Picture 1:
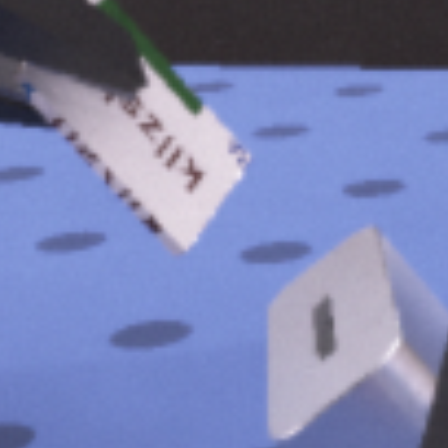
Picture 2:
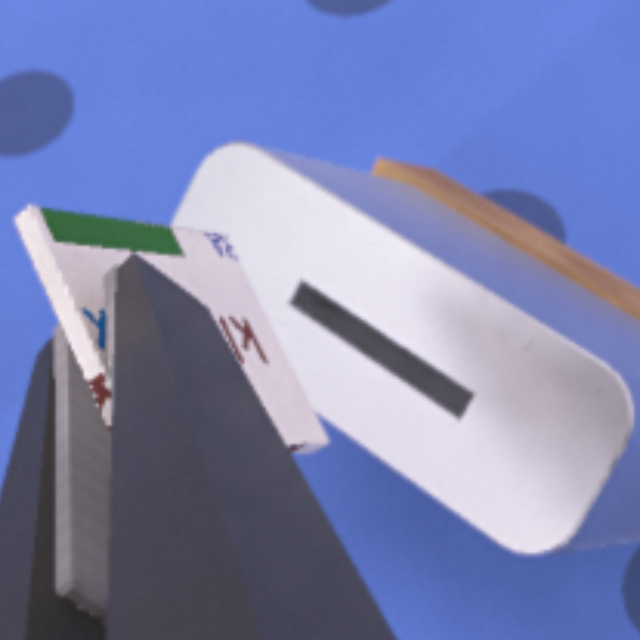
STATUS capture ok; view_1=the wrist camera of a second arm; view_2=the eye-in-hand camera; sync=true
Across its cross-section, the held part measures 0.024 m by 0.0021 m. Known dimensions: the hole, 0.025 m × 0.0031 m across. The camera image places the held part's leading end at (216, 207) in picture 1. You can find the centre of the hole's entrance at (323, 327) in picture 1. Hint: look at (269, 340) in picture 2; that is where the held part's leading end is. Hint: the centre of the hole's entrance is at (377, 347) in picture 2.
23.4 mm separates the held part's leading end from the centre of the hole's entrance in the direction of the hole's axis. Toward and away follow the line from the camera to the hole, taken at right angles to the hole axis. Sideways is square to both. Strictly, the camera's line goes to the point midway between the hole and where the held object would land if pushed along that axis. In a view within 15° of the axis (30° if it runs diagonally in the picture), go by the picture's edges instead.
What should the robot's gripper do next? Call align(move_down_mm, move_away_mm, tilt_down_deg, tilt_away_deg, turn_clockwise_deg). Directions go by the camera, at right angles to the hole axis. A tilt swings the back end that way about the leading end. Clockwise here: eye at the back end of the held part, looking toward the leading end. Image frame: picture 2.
align(-0.2, 0.4, -1, 1, -29)
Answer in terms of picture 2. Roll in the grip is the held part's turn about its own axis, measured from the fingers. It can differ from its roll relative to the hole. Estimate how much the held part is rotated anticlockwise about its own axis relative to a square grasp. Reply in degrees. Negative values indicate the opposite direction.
-12
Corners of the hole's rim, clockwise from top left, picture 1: (312, 306), (328, 293), (335, 350), (317, 364)
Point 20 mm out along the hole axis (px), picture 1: (232, 224)
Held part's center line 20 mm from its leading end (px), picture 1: (117, 98)
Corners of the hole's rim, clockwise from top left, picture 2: (300, 280), (472, 394), (459, 419), (288, 304)
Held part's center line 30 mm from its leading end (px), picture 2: (88, 332)
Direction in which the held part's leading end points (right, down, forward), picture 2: [0.57, 0.04, 0.82]
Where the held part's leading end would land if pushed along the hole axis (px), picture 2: (380, 349)
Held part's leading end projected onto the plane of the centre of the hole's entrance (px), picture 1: (323, 328)
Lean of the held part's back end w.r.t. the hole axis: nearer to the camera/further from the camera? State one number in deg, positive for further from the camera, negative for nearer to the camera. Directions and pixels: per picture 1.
-1
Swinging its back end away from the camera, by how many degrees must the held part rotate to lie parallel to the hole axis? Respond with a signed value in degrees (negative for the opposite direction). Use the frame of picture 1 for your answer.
1
